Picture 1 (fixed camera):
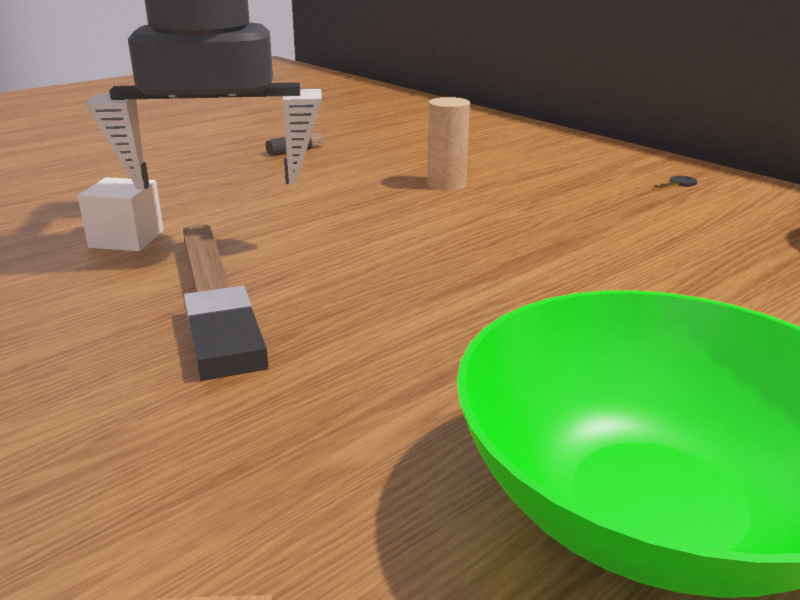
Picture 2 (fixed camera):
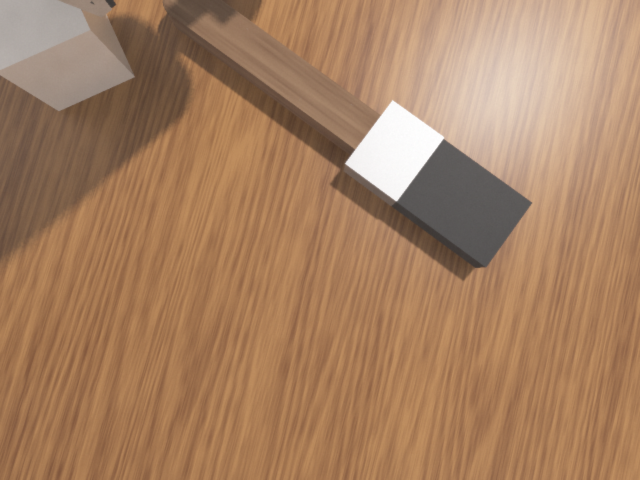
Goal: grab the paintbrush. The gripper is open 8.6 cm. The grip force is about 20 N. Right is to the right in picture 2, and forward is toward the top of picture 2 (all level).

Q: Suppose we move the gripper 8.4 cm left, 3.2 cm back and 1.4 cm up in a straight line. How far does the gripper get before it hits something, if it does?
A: All the way
